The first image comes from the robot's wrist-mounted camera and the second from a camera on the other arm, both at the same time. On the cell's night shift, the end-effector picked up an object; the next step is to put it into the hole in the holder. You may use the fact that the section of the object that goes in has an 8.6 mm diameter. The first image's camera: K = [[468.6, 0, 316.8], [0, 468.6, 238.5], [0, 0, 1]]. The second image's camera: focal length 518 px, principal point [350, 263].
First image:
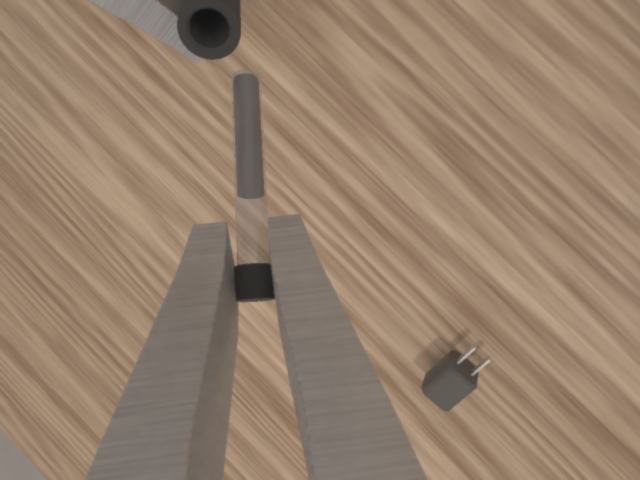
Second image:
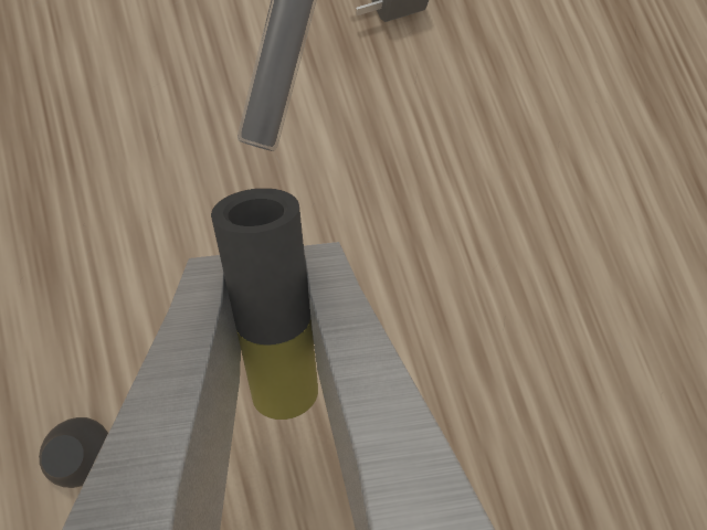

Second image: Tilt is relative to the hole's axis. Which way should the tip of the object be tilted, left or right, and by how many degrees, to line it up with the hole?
Right, 23.2 degrees
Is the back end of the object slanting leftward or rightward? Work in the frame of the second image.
It slants rightward.
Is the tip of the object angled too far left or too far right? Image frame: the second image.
Too far left
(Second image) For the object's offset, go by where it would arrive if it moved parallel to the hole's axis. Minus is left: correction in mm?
-2.1 mm
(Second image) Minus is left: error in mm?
2.1 mm
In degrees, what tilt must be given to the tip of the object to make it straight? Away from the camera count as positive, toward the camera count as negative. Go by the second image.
+19.9°
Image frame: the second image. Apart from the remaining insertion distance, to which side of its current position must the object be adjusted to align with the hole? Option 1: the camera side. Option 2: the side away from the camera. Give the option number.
1
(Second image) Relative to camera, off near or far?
Far
